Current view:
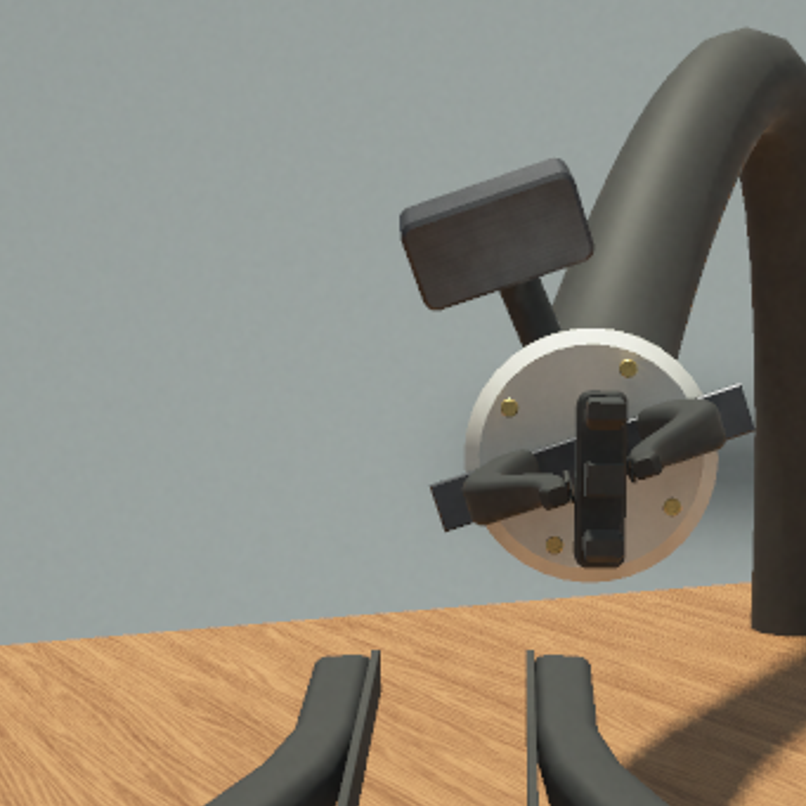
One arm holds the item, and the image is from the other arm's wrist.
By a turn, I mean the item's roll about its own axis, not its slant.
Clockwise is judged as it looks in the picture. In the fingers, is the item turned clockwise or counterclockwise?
Clockwise

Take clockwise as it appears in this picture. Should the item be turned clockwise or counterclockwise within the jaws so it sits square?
Counterclockwise

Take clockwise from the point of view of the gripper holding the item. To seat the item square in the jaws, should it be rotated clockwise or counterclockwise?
Clockwise

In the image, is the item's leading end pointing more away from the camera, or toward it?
Toward

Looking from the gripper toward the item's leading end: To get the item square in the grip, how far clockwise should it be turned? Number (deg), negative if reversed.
19
